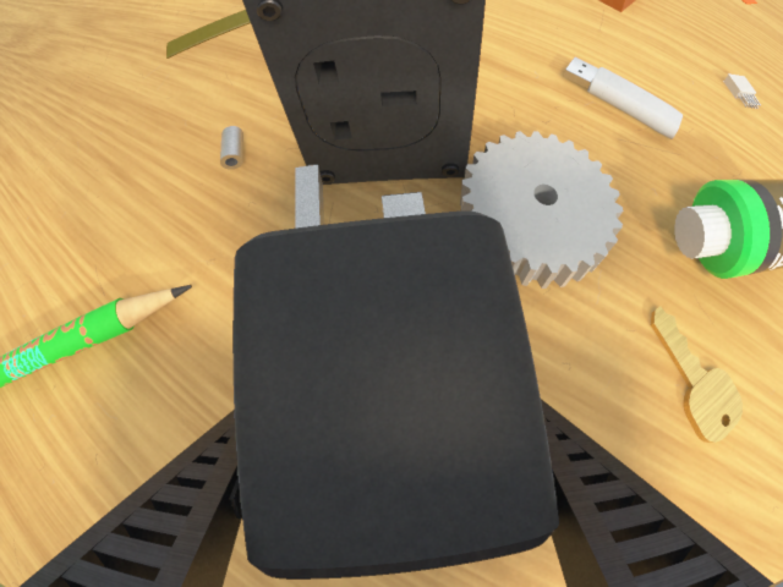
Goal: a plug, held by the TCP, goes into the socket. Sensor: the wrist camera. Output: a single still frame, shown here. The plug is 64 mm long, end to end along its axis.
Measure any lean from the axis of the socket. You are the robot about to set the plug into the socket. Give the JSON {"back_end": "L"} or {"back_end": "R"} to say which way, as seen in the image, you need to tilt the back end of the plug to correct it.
{"back_end": "L"}

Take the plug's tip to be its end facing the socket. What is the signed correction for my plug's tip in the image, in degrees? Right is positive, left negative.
6°

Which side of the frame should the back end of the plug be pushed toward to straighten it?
Left

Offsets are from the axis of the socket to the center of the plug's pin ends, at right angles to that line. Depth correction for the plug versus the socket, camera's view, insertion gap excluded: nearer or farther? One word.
farther

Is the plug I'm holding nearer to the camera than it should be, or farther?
It's nearer than it should be.

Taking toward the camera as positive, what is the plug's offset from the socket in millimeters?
5.6 mm

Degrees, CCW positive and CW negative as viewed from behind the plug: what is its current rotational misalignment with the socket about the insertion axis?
-4°

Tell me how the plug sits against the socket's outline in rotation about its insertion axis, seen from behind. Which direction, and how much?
Clockwise, 4 degrees

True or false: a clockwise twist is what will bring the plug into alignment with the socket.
False

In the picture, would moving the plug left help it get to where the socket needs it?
No
